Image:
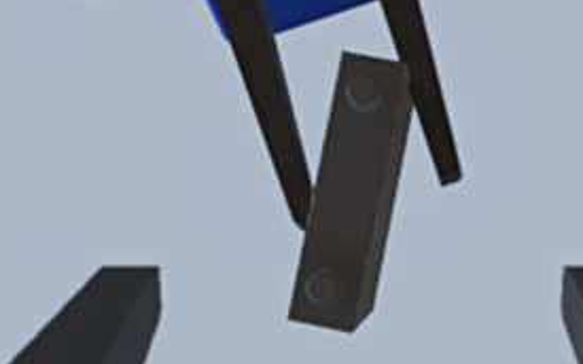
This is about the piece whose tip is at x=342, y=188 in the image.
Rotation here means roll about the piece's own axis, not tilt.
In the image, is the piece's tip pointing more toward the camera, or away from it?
Toward
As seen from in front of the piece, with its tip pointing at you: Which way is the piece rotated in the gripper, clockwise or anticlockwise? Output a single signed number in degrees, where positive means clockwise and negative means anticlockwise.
+29
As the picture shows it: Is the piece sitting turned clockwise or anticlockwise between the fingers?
Clockwise
